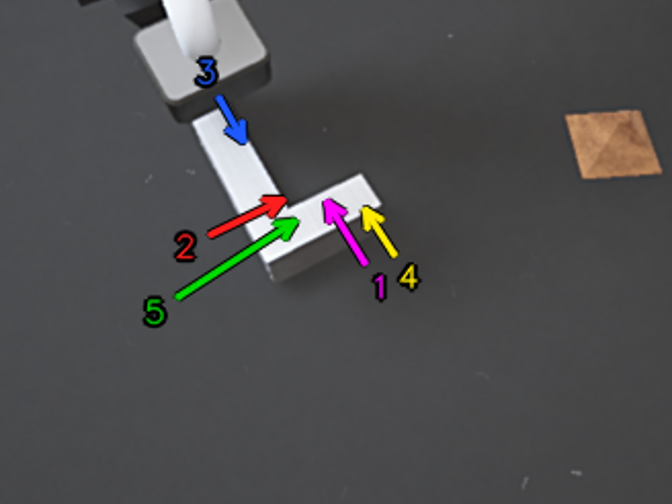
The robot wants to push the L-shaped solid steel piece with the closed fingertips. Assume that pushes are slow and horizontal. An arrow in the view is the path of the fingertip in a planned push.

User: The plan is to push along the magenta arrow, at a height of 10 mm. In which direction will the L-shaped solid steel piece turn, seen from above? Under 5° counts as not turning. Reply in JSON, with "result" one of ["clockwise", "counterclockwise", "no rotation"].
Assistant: {"result": "counterclockwise"}

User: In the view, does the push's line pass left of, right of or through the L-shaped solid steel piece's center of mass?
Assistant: Right of it

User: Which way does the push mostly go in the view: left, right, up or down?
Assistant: up

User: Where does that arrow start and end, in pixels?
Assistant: From (364, 262) to (327, 202)
